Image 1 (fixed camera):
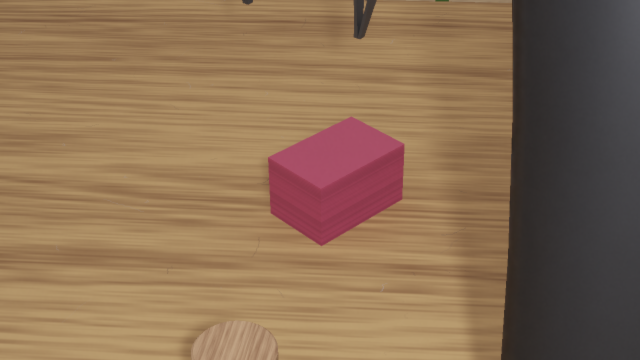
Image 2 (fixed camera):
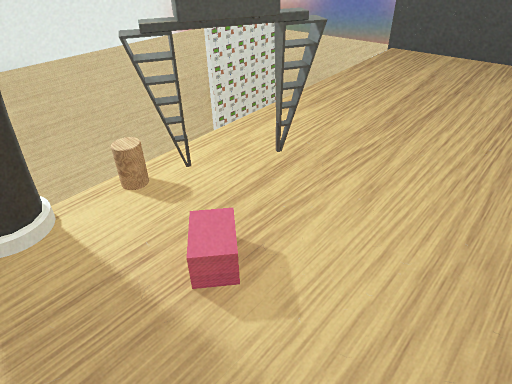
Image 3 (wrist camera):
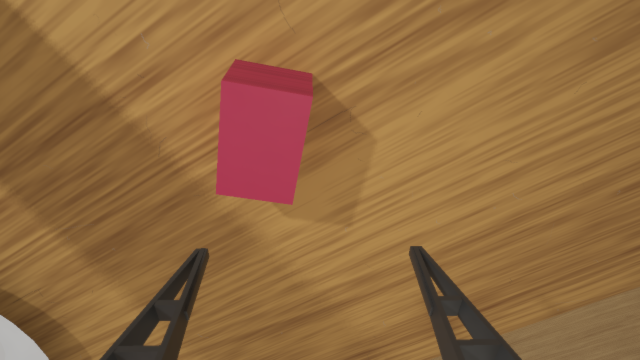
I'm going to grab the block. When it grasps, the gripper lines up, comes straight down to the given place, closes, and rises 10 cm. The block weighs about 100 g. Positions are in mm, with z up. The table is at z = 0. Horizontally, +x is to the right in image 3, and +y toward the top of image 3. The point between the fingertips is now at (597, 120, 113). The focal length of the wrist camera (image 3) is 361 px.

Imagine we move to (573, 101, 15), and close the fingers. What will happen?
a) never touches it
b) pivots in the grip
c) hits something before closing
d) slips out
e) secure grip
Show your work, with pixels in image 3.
Open fingertips: (210, 161) and (328, 161)
Their height above the table: 15 mm
Way in: clear.
The fingers overlap it by 24 mm from their tips.
Width at the pads: 44 mm
Once gripped, the pads press on it about 5° from head-on.
Weight: about 100 g
Center of mass: (264, 133), 21 mm horizontally from the middle of where it's gripped
The pads can hold that.
Answer: e
